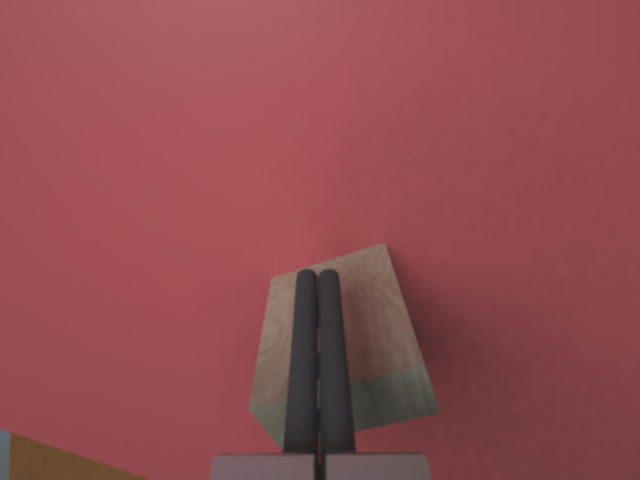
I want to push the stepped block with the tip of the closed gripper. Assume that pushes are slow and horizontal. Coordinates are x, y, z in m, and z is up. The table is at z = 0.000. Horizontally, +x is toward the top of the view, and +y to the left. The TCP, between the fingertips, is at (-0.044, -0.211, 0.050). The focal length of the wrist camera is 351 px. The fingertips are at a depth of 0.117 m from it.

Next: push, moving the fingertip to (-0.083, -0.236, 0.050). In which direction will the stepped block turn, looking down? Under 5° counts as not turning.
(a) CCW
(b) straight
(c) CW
c

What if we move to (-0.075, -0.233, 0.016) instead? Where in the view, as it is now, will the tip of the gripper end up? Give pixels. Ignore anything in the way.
(365, 292)

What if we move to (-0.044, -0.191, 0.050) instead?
(257, 288)

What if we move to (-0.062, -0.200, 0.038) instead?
(289, 303)

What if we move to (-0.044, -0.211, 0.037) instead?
(317, 264)

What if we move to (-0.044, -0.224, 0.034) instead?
(350, 259)
